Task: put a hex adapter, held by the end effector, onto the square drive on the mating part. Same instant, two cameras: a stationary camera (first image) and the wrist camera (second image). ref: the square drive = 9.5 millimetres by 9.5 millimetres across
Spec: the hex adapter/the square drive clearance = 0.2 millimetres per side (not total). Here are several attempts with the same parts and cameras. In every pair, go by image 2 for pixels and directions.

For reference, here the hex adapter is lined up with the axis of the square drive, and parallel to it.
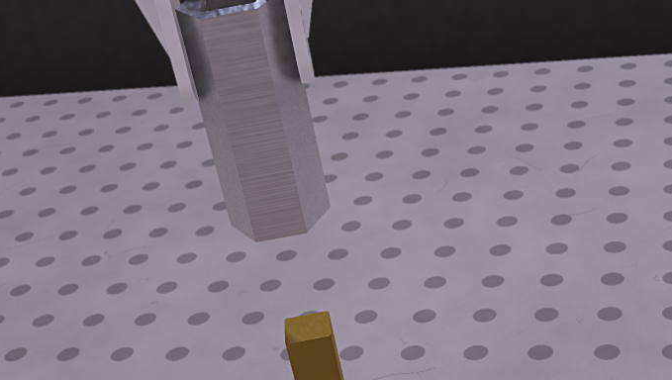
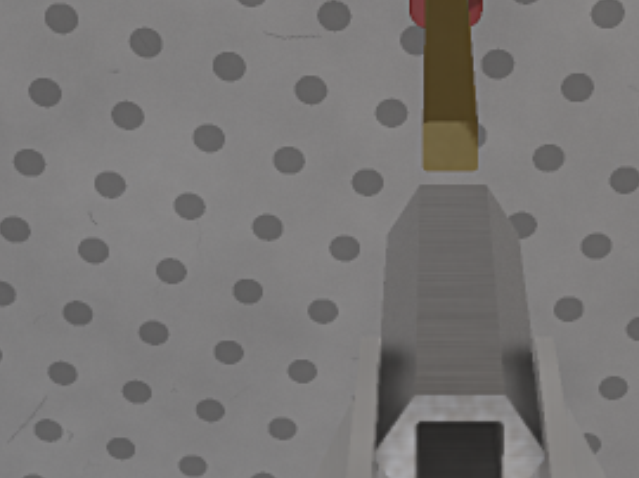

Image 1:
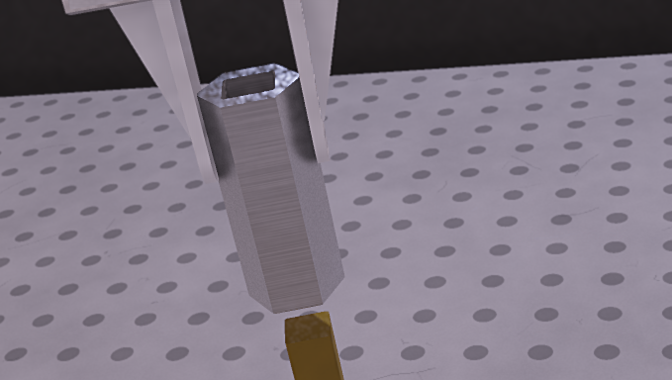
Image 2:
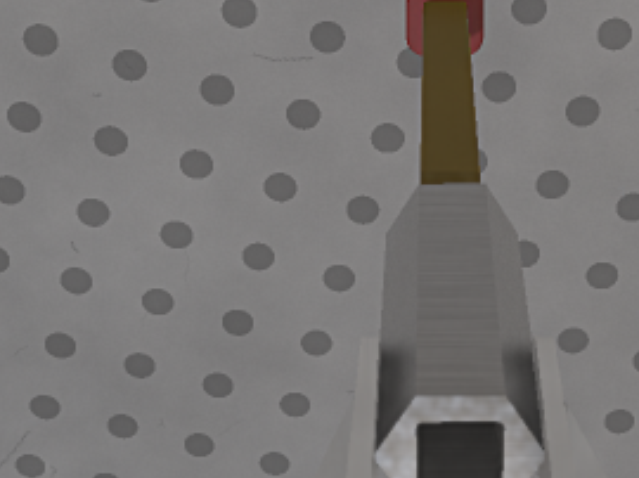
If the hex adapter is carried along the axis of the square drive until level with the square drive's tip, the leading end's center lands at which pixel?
(450, 196)
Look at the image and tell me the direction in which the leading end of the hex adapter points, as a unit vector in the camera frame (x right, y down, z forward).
[0.00, -0.36, 0.93]

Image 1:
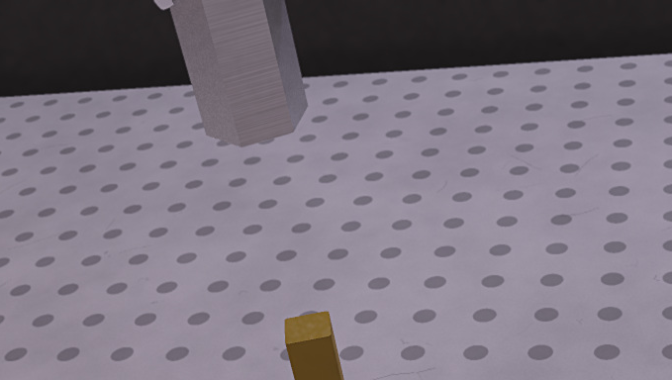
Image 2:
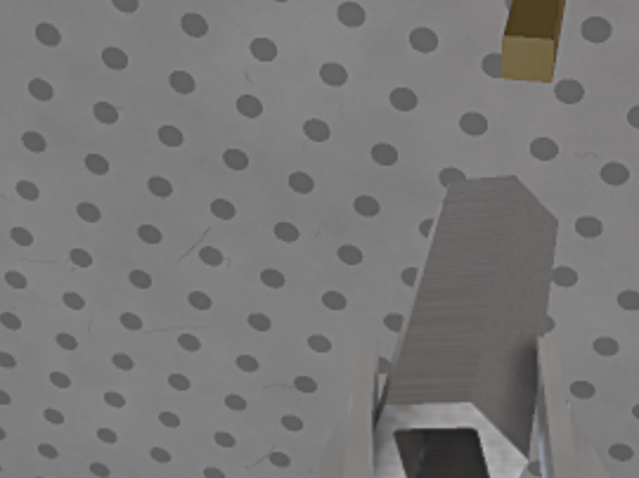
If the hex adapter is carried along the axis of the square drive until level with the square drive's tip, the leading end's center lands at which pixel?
(528, 59)
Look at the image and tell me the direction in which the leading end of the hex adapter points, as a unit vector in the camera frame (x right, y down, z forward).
[0.18, -0.41, 0.90]
